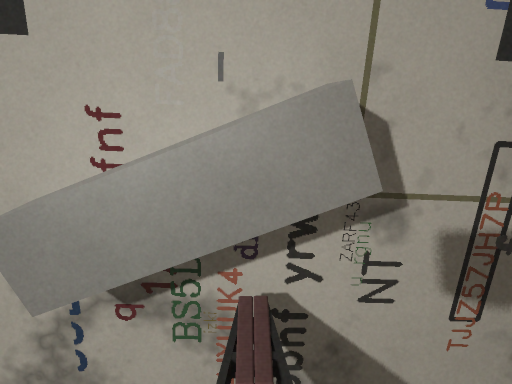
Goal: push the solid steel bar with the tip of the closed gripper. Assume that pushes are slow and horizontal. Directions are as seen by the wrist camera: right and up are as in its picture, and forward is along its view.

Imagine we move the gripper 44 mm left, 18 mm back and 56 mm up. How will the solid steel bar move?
It slides, and turns clockwise by about 30° (seen from above).
